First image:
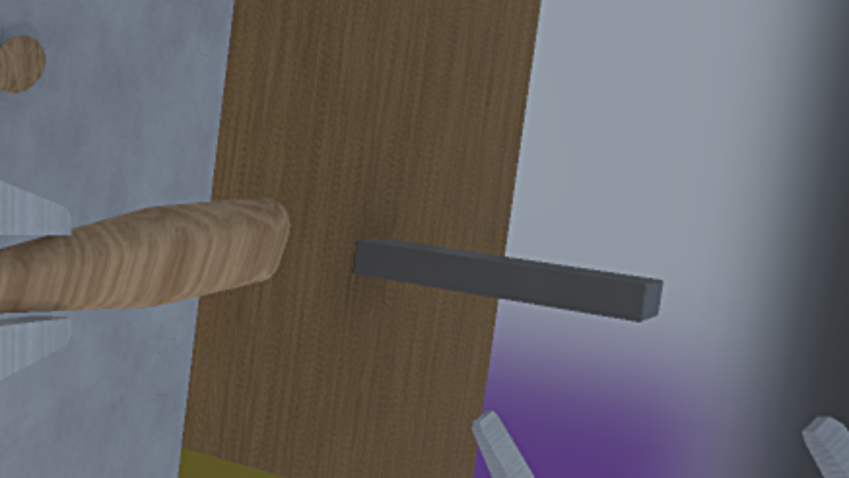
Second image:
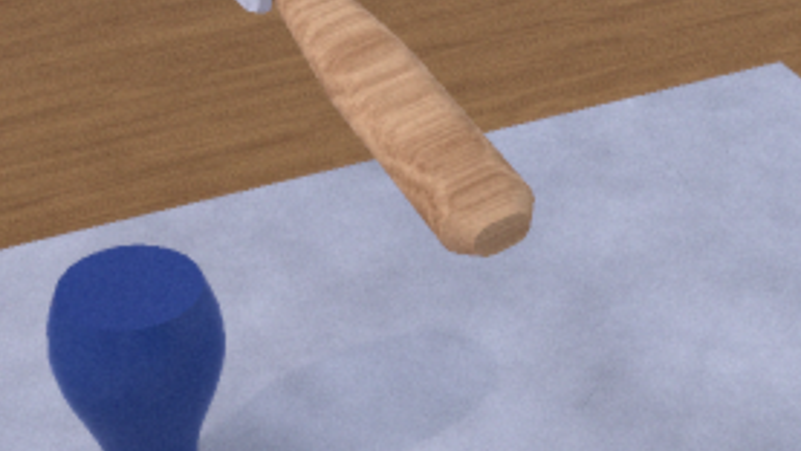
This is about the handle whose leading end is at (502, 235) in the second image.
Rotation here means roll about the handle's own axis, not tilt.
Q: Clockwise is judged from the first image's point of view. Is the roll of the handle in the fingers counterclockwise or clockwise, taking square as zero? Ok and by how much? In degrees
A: Clockwise, 20 deg
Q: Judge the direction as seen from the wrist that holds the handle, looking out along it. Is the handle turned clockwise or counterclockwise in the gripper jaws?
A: Clockwise
